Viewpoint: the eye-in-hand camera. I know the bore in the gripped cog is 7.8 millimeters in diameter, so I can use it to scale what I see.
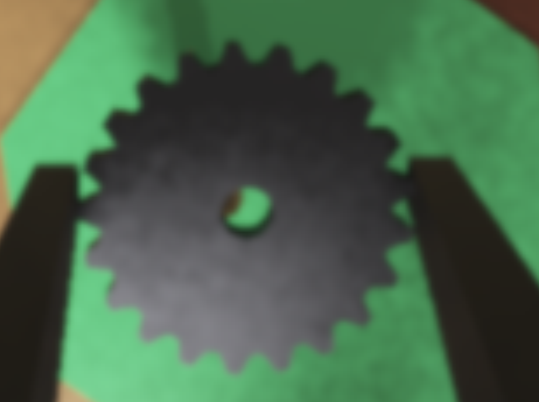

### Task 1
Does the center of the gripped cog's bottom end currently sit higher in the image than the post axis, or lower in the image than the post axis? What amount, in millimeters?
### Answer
0 mm
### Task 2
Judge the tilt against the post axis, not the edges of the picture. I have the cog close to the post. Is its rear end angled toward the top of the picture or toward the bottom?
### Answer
Bottom
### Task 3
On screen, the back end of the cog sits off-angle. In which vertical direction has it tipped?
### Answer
Down
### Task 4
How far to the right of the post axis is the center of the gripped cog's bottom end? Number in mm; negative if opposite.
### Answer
+3
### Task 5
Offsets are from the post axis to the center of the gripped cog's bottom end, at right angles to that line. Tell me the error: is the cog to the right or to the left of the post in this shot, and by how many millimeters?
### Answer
To the right, 3 millimeters
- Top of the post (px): [222, 197]
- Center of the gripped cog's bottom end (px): [244, 202]
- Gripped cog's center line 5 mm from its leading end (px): [245, 208]
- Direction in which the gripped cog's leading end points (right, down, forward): [0.01, -0.08, 1.00]
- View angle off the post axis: 3.7°
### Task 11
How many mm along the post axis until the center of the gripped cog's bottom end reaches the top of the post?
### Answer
Unclear when looking along the axis: probably 6 to 28 mm. A side view would help.
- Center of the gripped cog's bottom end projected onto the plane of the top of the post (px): [241, 197]
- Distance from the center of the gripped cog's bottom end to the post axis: 3 mm
